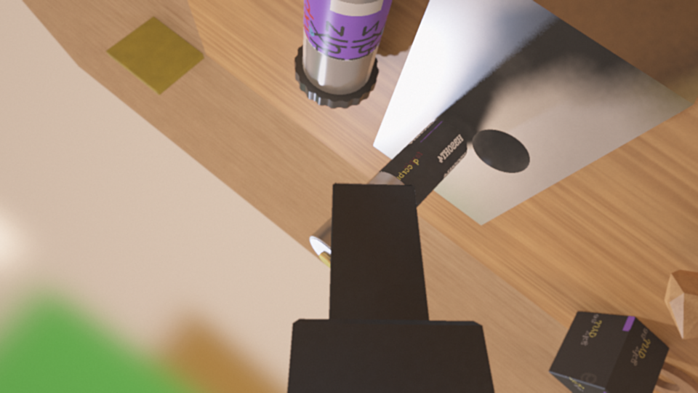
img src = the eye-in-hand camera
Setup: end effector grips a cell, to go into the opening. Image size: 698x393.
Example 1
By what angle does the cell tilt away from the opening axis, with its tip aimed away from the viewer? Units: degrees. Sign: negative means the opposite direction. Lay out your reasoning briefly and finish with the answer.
Tip at [446, 140]
50 mm back along its center line: [329, 258]
If it were straight, that would be at [343, 274]
The difference has a component of 2.7 px toward the viewer
At about 0.81 px/mm, that's 2.7 / 0.81 = 3.3 mm
Its tail end leans asin(3.3 / 50) = 4° that way, so its tip points away from the viewer
Answer: +4
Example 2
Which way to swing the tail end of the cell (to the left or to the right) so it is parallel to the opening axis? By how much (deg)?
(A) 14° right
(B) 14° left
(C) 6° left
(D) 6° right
D
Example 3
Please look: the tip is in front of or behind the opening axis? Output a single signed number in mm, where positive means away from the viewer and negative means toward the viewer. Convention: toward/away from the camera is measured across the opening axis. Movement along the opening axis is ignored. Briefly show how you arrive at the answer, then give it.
Tip at [446, 140], opening at [499, 152]
Gap along the axis ≈ 2.0 mm
Pushed straight in, it lands at [450, 135]
Its miss has a component of 13.3 px away from the viewer
Scale that way ≈ 2.18 px/mm
Offset = 13.3 / 2.18 = 6.1 mm
Answer: +6.1
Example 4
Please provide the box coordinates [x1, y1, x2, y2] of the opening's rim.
[472, 129, 530, 173]
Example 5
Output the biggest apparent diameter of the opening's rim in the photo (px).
62
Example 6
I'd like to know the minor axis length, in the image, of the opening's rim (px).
38
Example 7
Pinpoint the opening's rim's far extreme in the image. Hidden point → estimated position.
[487, 165]
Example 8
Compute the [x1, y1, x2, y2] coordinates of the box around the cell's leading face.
[426, 119, 468, 159]
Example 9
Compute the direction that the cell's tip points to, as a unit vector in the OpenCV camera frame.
[0.68, -0.64, 0.37]
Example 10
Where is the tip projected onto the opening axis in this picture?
[496, 156]
